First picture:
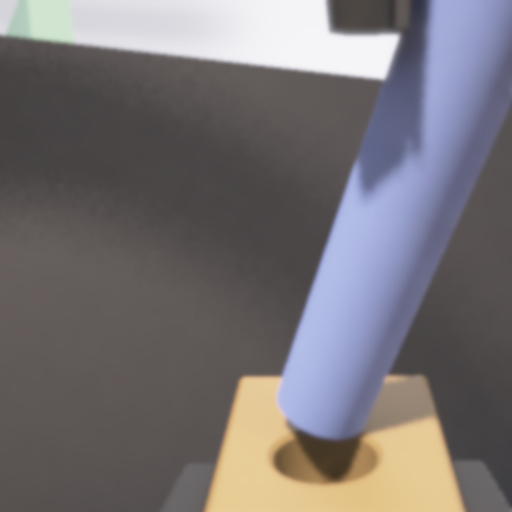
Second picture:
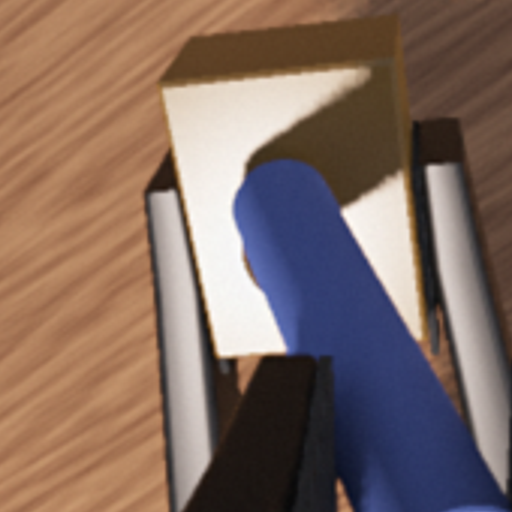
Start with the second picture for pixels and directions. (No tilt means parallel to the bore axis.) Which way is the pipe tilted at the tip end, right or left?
Left
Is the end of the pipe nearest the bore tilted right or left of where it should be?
left
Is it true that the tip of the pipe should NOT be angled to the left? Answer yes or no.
yes
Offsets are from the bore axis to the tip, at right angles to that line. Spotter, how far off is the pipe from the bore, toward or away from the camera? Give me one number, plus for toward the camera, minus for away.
+7.8 mm
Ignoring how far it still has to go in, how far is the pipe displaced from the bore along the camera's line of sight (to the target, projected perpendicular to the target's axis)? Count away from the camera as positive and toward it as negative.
-7.8 mm
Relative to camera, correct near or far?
Far
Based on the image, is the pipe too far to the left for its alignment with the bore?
Yes
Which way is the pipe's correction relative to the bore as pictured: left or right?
Right
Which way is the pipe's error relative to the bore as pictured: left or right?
Left
